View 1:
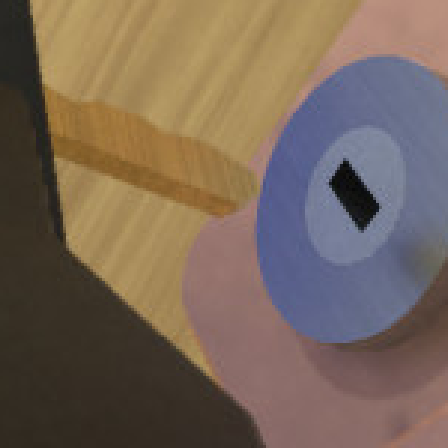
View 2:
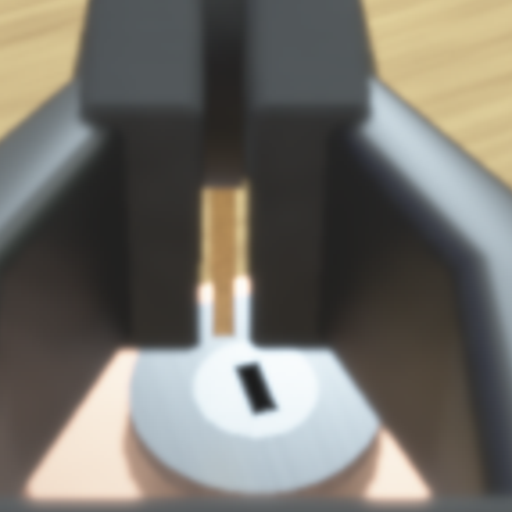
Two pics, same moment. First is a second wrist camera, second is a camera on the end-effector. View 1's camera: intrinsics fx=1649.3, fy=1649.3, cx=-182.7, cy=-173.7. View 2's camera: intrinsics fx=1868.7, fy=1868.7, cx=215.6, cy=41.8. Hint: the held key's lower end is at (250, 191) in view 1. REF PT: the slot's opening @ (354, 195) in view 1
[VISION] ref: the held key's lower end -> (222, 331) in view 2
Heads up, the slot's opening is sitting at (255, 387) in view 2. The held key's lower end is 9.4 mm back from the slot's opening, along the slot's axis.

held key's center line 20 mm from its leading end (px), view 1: (66, 120)
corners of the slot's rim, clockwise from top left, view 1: (346, 158), (382, 207), (362, 233), (327, 183)
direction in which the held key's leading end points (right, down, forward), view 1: [0.87, 0.37, 0.31]
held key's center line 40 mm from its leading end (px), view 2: (223, 18)
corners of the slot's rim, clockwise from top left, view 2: (231, 365), (259, 359), (280, 411), (252, 417)
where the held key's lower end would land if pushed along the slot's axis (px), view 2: (222, 393)
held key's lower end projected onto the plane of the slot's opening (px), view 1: (331, 222)
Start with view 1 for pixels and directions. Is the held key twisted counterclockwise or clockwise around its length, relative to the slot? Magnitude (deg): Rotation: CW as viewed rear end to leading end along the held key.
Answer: clockwise, 16 degrees
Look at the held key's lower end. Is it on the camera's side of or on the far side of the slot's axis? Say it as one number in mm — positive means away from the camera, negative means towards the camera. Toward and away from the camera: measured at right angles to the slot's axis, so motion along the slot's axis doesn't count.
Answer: +2
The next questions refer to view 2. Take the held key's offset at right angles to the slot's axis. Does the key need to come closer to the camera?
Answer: No.
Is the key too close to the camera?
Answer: Yes.
